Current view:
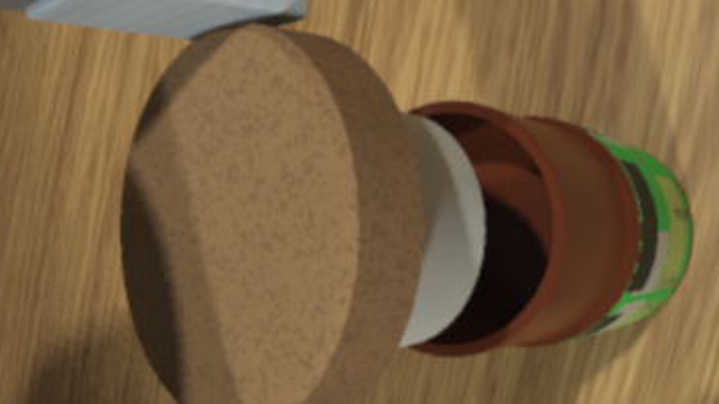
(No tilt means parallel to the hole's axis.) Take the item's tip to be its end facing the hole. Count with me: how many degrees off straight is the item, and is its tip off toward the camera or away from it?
15 degrees, toward the camera.
